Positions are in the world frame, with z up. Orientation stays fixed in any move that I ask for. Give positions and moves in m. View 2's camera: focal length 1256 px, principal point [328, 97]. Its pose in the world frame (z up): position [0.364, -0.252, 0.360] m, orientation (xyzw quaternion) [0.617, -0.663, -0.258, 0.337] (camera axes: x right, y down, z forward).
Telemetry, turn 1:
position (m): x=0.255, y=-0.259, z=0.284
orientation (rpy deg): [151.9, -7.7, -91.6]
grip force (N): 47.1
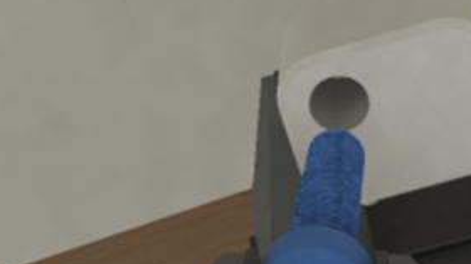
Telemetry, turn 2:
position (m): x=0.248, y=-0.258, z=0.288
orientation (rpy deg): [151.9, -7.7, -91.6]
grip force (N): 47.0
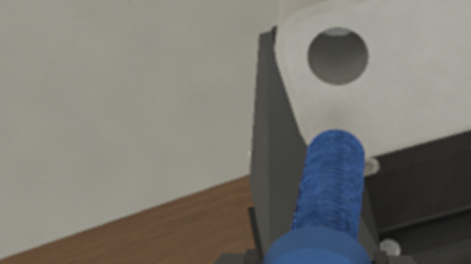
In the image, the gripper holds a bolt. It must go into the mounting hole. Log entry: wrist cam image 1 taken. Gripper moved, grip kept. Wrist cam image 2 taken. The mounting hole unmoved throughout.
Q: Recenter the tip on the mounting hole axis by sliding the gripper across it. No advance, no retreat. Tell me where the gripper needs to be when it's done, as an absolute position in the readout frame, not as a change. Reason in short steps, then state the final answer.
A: Now at x=0.248, y=-0.258, z=0.288
Move by x=0.005, y=-0.001, z=-0.003
x: 0.248 + 0.005 = 0.253
y: -0.258 - 0.001 = -0.259
z: 0.288 - 0.003 = 0.285
=> x=0.253, y=-0.259, z=0.285
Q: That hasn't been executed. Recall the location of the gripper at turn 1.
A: x=0.255, y=-0.259, z=0.284
